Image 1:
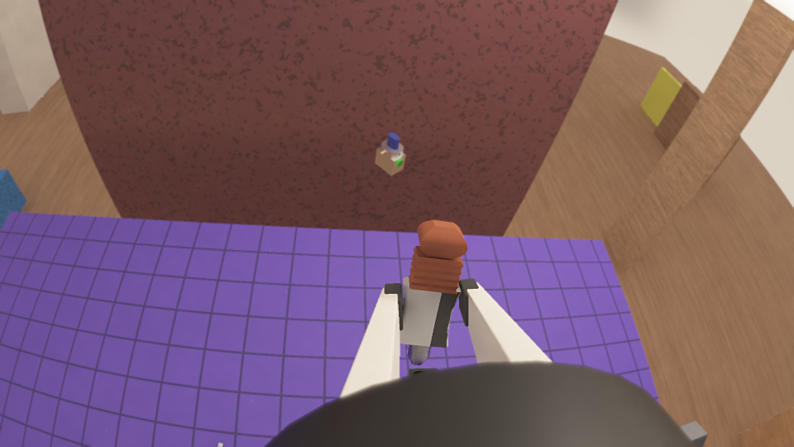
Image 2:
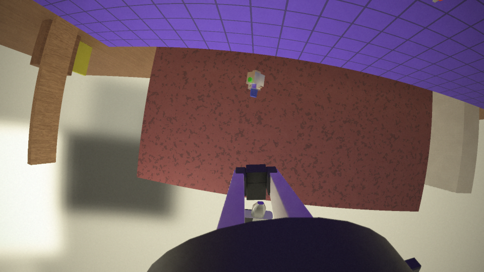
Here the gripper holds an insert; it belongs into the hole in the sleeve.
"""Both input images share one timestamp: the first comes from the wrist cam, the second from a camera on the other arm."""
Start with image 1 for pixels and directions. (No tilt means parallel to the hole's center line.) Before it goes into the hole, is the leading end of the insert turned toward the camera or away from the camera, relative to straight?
toward

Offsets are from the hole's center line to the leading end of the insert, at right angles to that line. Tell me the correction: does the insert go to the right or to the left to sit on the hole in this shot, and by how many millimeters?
To the right, 4.0 millimeters

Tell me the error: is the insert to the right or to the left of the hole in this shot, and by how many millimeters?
To the left, 4.0 millimeters

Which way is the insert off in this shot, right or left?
It's off to the left.

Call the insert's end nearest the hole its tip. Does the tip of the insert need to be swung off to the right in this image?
Yes.

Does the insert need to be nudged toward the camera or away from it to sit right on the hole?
Toward it

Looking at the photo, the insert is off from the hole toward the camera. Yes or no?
No

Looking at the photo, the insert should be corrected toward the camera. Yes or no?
Yes
